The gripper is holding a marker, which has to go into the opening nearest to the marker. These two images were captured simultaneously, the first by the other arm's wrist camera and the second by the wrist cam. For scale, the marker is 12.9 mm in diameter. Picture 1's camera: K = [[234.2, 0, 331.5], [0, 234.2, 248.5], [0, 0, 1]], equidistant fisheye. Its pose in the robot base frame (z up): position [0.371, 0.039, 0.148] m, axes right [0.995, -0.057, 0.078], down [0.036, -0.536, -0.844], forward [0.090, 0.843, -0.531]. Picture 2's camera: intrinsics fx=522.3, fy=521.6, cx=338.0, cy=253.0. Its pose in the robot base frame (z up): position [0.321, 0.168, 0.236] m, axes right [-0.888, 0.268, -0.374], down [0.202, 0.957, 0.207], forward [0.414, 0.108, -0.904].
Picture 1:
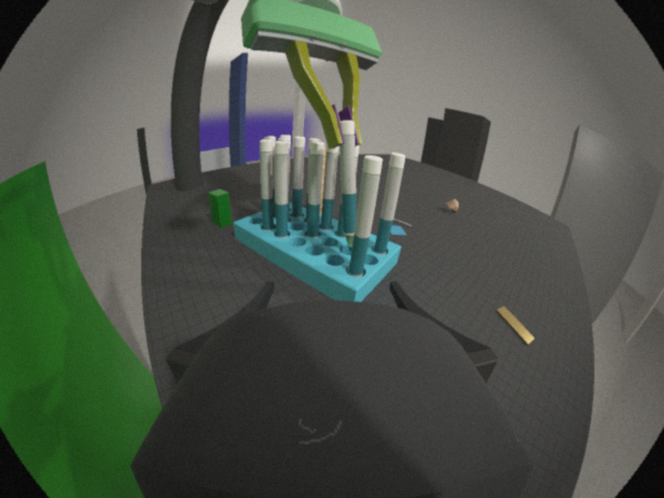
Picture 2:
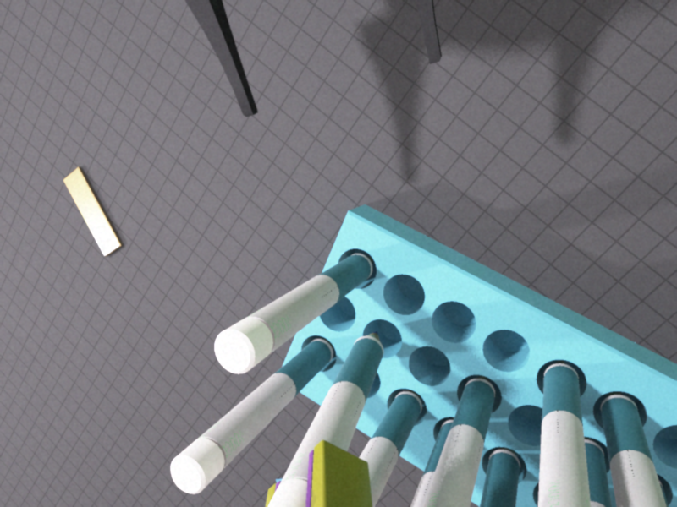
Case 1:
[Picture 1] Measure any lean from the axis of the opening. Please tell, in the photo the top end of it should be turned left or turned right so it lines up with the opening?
right

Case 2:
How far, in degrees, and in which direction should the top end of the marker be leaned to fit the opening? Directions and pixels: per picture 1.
8° to the right

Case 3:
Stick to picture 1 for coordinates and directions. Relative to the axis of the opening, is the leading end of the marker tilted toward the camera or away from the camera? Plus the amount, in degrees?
Toward, 2°

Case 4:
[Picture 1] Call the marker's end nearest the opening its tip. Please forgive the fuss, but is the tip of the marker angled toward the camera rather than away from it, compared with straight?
Yes

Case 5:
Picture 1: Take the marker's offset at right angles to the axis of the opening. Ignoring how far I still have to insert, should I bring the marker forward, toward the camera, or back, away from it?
I should bring it back.

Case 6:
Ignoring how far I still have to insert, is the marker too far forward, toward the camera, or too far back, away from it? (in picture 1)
It's too far forward.

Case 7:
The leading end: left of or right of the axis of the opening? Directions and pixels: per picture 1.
Right

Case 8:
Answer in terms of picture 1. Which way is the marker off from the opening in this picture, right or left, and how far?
Right, 1.7 mm
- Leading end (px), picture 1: [350, 250]
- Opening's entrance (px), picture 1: [348, 250]
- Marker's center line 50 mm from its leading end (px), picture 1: [349, 201]
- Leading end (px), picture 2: [376, 332]
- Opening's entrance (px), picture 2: [381, 338]
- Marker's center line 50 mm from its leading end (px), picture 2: [352, 385]
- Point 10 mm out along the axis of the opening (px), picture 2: [375, 346]
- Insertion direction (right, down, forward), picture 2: [0.37, -0.21, 0.90]
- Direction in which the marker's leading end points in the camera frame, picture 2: [0.24, -0.24, 0.94]
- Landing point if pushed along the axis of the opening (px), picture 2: [377, 331]
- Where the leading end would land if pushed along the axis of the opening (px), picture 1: [350, 252]

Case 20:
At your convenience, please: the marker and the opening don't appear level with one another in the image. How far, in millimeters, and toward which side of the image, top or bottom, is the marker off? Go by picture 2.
Toward the top, 3.4 mm
